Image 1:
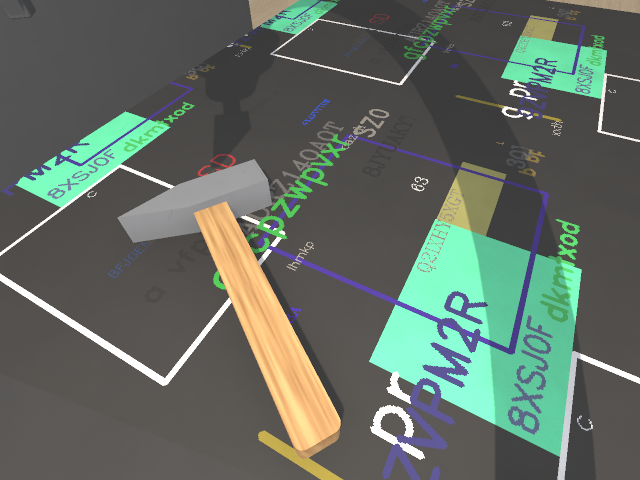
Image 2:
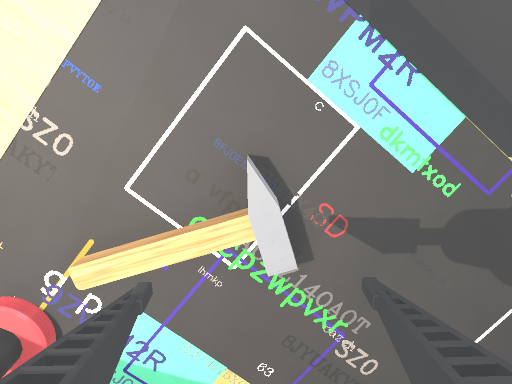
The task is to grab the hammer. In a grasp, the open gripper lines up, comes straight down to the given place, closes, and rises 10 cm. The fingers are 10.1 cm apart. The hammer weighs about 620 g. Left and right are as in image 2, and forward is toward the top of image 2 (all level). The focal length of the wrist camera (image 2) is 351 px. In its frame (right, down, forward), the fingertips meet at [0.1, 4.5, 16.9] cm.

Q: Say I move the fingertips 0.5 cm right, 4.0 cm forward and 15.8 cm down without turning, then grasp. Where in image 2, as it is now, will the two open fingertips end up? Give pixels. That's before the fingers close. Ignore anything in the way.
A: [203, 153] and [317, 151]

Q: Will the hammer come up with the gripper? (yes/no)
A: no

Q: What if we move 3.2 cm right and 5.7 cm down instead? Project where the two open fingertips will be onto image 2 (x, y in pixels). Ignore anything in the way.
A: [226, 240] and [384, 237]

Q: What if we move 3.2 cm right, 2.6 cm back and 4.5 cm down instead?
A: [227, 286] and [388, 282]
